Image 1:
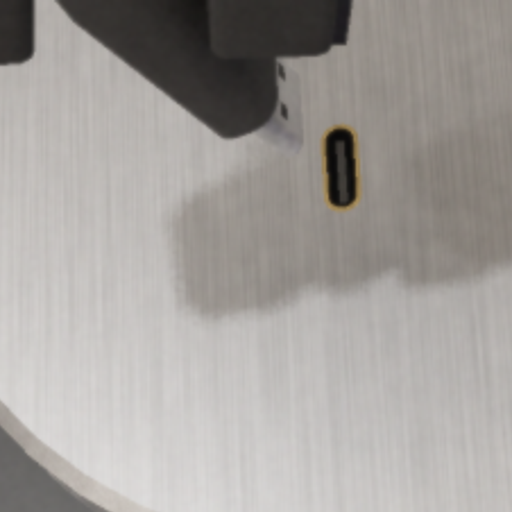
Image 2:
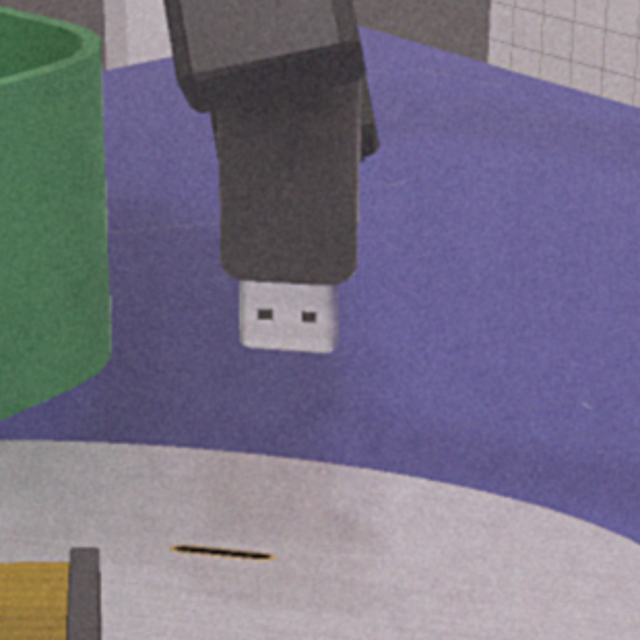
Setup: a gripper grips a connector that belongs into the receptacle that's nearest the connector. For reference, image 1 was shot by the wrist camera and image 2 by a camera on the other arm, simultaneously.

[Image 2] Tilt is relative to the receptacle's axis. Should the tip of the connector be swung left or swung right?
It should be swung left.

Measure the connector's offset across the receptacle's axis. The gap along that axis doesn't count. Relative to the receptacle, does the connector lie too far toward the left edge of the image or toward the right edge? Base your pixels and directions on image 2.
It lies too far toward the right edge.

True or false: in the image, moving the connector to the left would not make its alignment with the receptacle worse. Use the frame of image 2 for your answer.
True

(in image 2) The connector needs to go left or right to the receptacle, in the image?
Left

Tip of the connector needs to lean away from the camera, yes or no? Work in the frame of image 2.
No

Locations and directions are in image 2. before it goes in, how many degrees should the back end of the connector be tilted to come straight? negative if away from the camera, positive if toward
-22°

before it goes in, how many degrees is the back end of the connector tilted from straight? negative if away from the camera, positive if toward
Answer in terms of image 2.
+22°

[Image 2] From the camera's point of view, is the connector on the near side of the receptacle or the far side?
The near side.

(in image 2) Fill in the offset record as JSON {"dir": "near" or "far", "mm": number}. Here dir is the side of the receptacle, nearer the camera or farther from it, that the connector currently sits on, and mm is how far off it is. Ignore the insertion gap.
{"dir": "near", "mm": 3.1}
